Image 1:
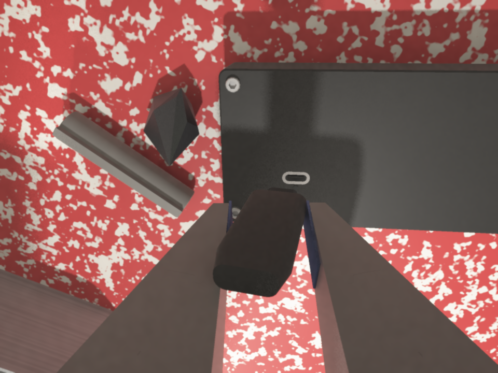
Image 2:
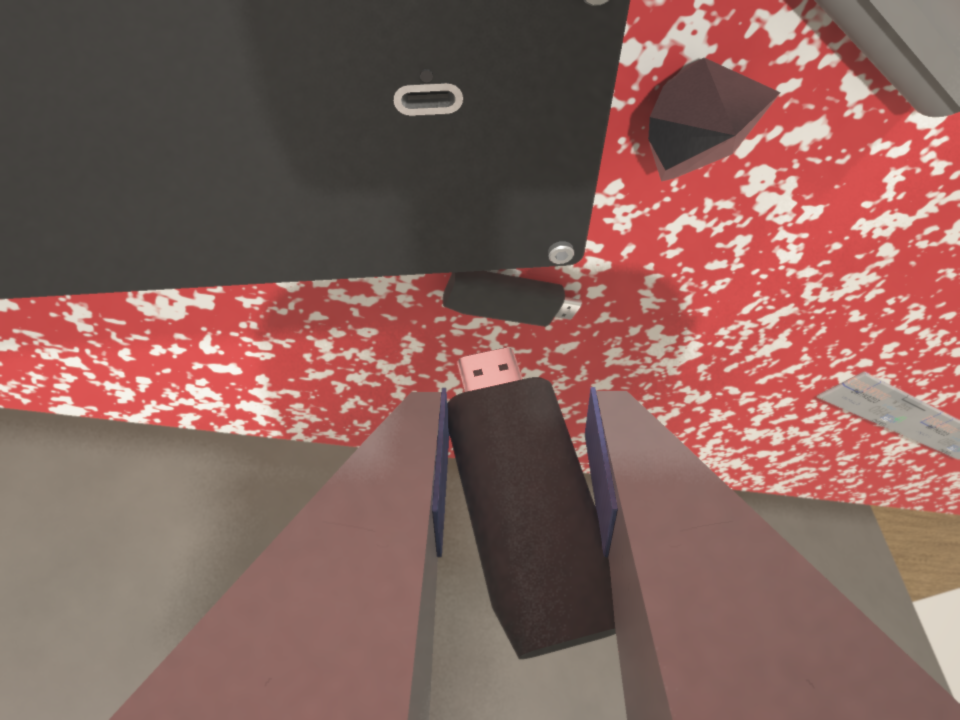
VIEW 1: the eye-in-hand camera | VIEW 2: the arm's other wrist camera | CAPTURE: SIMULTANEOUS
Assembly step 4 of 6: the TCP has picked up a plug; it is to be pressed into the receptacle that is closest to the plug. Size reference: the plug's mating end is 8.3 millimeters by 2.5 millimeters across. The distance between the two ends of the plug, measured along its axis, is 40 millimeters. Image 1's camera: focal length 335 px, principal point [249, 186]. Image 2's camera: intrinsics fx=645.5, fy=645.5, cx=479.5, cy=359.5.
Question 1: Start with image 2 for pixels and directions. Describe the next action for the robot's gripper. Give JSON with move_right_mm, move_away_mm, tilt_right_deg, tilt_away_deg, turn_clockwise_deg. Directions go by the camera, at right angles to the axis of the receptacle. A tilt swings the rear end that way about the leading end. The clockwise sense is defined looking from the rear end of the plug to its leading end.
{"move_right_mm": -5.7, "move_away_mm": -13.7, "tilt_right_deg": -10, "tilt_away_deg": -2, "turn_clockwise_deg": 1}

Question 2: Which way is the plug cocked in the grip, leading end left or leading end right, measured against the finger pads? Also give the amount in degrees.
Left, 14 deg
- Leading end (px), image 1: [282, 192]
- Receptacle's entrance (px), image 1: [295, 178]
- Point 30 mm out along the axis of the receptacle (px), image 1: [299, 214]
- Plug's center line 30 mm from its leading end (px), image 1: [257, 250]
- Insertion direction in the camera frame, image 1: [0.09, -0.42, 0.90]
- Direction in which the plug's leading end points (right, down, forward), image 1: [0.26, -0.39, 0.89]
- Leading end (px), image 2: [484, 355]
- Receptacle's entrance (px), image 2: [428, 99]
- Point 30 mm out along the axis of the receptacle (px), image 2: [434, 230]
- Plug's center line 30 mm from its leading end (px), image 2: [546, 559]
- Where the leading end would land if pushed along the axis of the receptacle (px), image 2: [466, 165]
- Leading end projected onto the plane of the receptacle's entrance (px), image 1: [282, 145]
